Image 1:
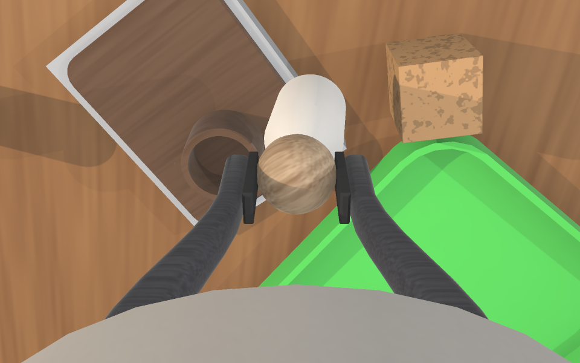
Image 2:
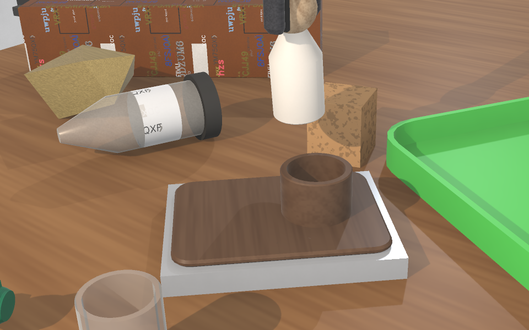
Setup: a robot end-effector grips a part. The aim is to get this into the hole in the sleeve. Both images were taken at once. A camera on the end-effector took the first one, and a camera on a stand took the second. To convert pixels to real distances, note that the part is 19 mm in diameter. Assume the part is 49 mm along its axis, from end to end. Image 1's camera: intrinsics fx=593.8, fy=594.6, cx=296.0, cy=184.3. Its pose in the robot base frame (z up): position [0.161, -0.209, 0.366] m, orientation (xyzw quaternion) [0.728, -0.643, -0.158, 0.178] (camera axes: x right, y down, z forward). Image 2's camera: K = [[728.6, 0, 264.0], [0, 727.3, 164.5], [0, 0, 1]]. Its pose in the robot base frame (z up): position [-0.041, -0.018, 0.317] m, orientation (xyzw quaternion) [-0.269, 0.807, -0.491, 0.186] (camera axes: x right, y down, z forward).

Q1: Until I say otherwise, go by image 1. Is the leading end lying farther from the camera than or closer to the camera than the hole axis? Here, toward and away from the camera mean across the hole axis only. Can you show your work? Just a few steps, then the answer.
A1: Image 1: leading end at x=310, y=107, hole at x=221, y=166
Image 2: leading end at x=299, y=113, hole at x=316, y=168
Let g be the gap along the axis, d the offset away from image 1's camera, and s the offset to the right in image 1
s ≈ 23.2 mm
In image 1 it looks -21.6 mm out along the axis: 0.45 g + 0.88 d - 0.13 s = -21.6
In image 2 it looks 20.4 mm out along the axis: 0.89 g - 0.26 d + 0.37 s = 20.4
Solving: g = 6.2 mm, d = -24.3 mm
Answer: Closer

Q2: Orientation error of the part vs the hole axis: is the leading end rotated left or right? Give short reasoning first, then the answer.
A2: Leading end at x=310, y=107
30 mm back along its center line: x=300, y=154
If it were straight, that would be at x=313, y=153
The difference has a component of 12.5 px left
At about 4.38 px/mm, that's 12.5 / 4.38 = 2.9 mm
Its back end leans asin(2.9 / 30) = 6° that way, so its leading end points right
Answer: Right

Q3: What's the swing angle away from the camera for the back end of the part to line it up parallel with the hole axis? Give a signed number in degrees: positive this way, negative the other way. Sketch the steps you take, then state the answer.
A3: If it were straight, the part would be seen about 20° from end-on
It's seen about 21° from end-on
Its back end leans 21 - 20 = 1° farther from the camera, so its leading end points closer to the camera
Answer: -1

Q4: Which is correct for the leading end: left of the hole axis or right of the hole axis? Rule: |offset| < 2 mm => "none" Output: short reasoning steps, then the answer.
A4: Leading end at x=310, y=107, hole at x=221, y=166
Gap along the axis ≈ 6.1 mm
Pushed straight in, it lands at x=310, y=100
Its miss has a component of 80.5 px right
Scale that way ≈ 3.46 px/mm
Offset = 80.5 / 3.46 = 23.3 mm
Answer: Right
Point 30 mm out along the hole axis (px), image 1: x=207, y=218
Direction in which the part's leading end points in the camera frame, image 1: [0.10, -0.47, 0.88]
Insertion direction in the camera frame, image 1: [0.00, -0.46, 0.89]
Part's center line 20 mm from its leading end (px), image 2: x=295, y=63
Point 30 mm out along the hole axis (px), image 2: x=315, y=82
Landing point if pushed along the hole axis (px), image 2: x=299, y=128
